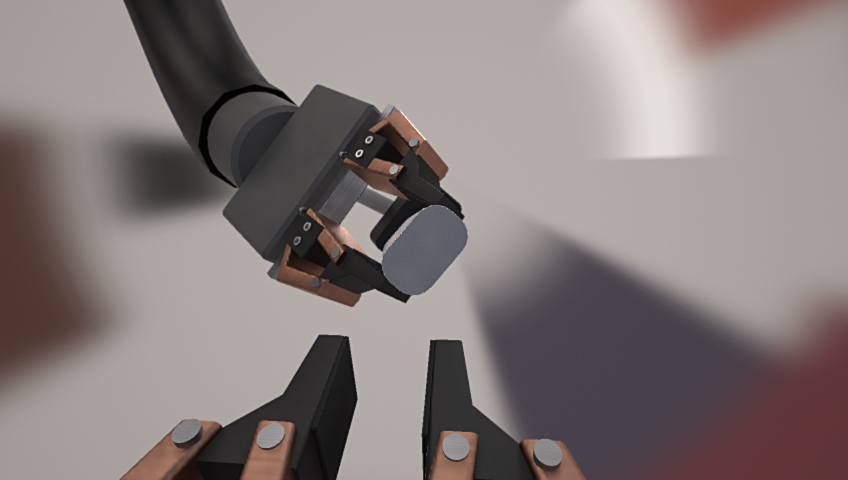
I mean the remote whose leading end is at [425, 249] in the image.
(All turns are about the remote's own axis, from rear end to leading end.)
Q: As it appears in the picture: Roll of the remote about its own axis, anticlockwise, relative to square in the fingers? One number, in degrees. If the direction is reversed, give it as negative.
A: -6
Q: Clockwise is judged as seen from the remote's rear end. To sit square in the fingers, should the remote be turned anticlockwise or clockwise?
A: clockwise
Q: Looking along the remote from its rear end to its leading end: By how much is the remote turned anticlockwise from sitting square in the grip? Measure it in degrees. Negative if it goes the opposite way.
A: 6
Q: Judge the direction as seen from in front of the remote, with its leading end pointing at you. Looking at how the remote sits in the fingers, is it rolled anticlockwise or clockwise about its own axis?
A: clockwise
